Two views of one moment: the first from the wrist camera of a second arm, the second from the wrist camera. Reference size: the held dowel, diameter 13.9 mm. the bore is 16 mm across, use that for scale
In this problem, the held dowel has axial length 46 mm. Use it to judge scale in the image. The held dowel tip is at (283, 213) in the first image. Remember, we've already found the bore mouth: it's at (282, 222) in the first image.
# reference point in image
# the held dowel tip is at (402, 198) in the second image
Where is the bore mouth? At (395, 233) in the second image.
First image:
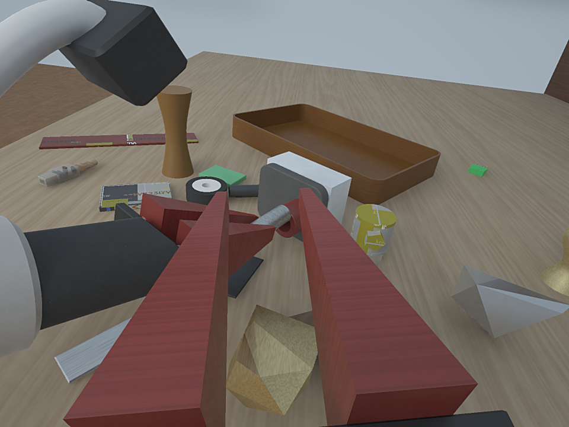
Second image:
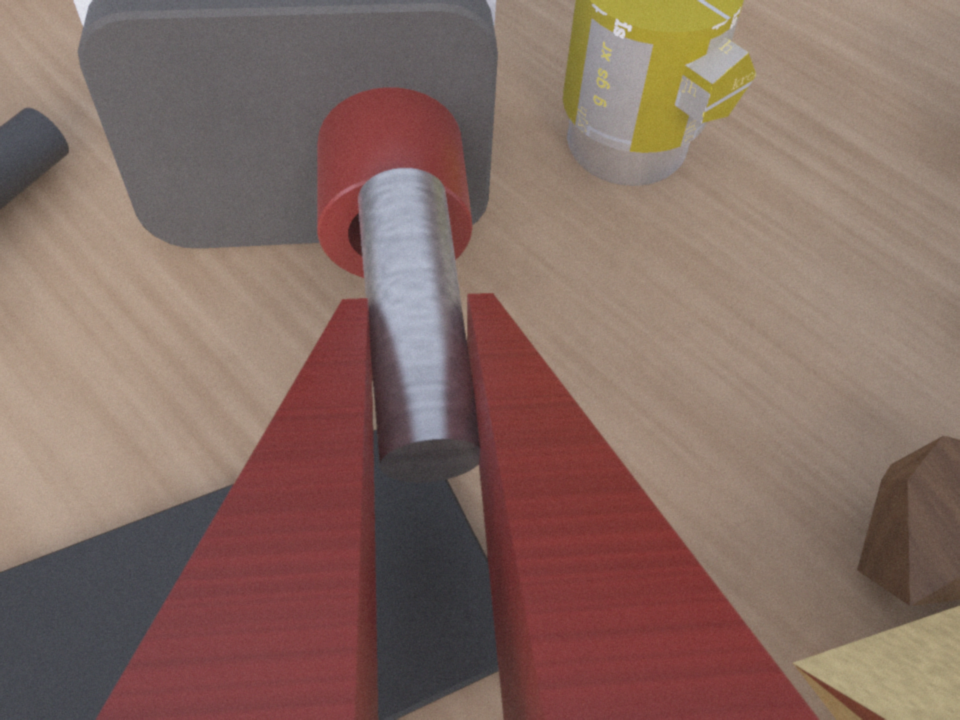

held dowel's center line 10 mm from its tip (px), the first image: (275, 218)
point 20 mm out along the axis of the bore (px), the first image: (265, 232)
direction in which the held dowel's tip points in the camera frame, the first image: [0.63, -0.41, 0.65]
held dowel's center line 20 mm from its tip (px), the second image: (413, 303)
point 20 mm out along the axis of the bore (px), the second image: (401, 328)
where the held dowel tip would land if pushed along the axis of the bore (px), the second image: (401, 189)
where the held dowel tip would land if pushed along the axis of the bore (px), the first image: (285, 212)
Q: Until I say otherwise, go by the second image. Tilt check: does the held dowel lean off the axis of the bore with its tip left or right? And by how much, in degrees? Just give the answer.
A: left, 2°
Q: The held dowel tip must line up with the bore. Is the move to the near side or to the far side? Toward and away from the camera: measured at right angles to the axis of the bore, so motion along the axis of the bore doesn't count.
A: far side
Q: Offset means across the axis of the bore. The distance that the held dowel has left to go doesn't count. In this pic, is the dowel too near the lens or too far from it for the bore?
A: Too near
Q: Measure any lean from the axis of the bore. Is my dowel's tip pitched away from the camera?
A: No.
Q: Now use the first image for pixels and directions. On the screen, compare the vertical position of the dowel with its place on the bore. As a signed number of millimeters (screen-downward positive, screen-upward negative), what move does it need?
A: +6 mm
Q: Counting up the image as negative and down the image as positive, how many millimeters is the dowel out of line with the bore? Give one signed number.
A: -6 mm
